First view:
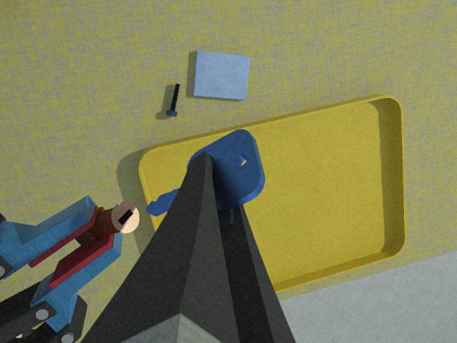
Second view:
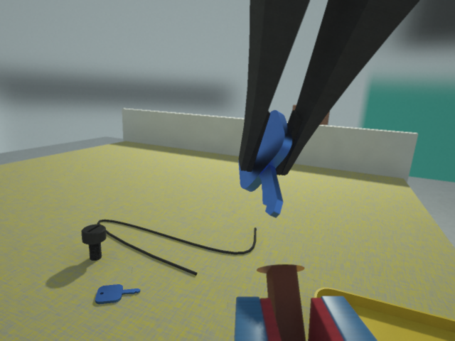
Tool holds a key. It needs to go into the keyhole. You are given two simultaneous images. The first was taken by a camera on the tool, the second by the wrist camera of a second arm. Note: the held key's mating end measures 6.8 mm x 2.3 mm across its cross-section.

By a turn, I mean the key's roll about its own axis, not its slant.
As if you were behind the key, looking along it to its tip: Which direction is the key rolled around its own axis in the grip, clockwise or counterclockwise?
counterclockwise

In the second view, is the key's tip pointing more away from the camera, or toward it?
toward

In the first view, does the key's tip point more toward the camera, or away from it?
away

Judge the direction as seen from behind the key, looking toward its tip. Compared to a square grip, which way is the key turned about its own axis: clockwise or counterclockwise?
counterclockwise
